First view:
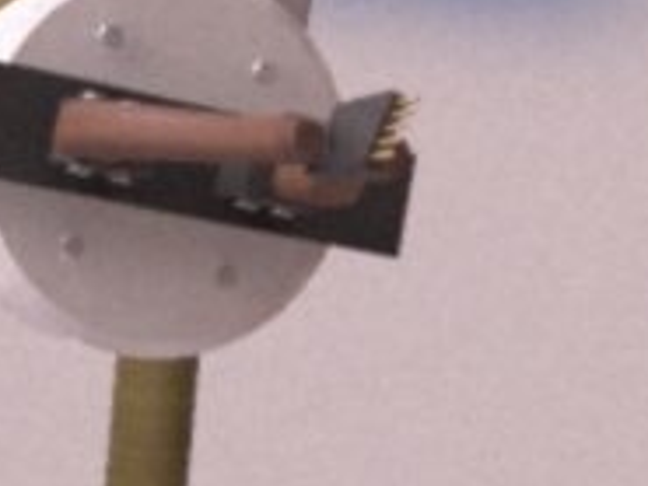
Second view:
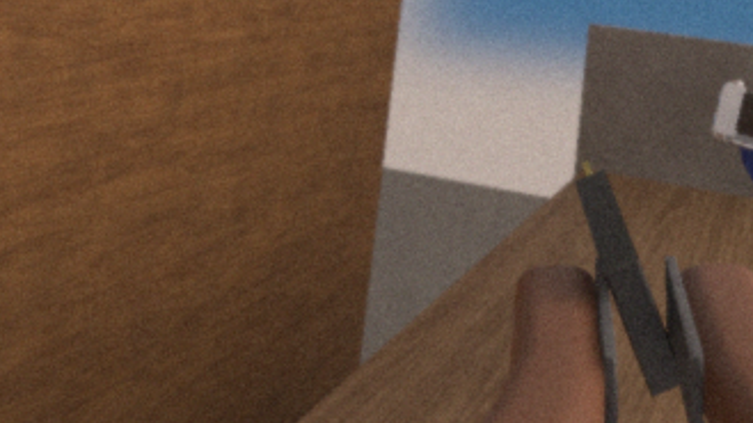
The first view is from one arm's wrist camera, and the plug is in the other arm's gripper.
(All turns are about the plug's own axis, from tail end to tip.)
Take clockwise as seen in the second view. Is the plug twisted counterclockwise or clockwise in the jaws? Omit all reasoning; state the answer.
counterclockwise
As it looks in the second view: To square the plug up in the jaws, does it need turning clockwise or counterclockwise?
clockwise
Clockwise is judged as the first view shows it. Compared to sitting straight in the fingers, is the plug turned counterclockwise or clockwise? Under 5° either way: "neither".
clockwise
